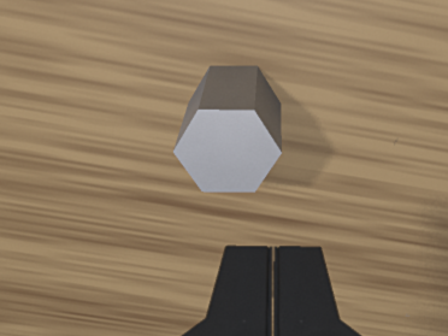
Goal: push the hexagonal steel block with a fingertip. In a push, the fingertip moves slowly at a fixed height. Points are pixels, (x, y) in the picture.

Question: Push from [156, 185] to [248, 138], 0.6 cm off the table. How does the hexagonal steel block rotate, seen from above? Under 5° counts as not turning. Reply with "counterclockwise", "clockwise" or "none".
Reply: counterclockwise
